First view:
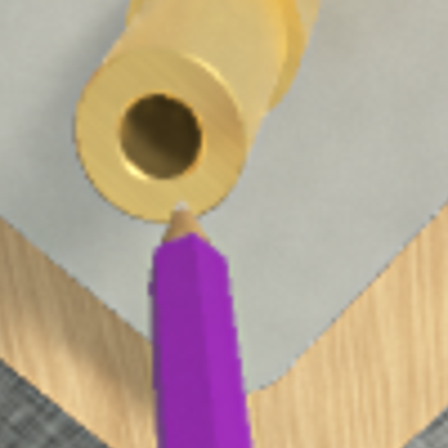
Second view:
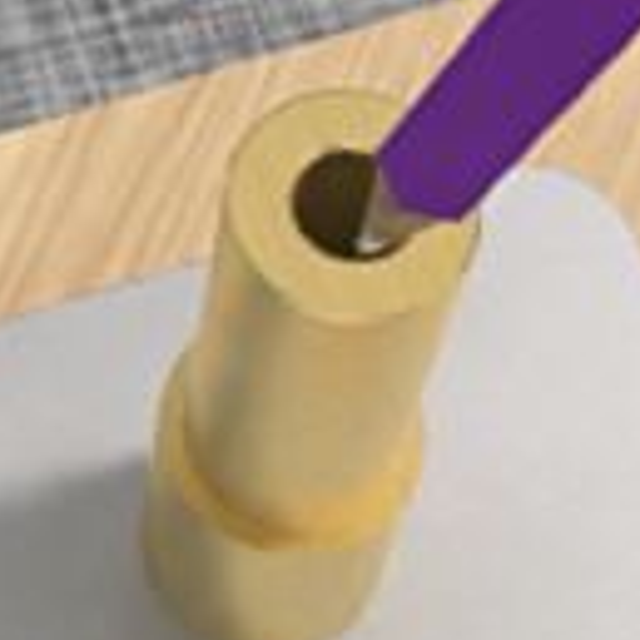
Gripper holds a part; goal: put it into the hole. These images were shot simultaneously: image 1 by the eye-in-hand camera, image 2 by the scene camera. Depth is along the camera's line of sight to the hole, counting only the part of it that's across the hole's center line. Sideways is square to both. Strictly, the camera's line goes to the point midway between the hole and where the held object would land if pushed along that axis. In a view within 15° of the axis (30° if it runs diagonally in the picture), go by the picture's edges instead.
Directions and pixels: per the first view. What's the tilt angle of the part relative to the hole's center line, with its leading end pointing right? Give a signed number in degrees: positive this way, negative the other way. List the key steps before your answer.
Leading end at [181, 204]
50 mm back along its center line: [201, 423]
If it were straight, that would be at [93, 397]
The difference has a component of 108.6 px right
At about 12.2 px/mm, that's 108.6 / 12.2 = 8.9 mm
Its back end leans asin(8.9 / 50) = 10° that way, so its leading end points left
=> -10
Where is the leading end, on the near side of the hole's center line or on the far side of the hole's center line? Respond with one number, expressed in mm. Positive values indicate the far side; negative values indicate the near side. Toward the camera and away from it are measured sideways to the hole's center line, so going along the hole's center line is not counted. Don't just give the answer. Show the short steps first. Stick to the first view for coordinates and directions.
The first view: leading end at [181, 204], hole at [159, 138]
The second view: leading end at [364, 247], hole at [353, 201]
Let g be the gap along the axis, d the offset away from the first view's camera, and s the offset to the right in the first view
s ≈ 5.0 mm
In the first view it looks 4.6 mm out along the axis: 0.32 g + 0.95 d - 0.04 s = 4.6
In the second view it looks -2.9 mm out along the axis: 0.45 g - 0.67 d - 0.59 s = -2.9
Solving: g = 5.1 mm, d = 3.3 mm
=> +3.3
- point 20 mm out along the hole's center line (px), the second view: [388, 72]
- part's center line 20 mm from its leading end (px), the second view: [444, 156]
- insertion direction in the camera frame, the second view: [0.01, 0.52, 0.85]
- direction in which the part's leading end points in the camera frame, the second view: [-0.11, 0.40, 0.91]
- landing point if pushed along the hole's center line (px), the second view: [355, 278]
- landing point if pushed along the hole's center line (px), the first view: [188, 188]
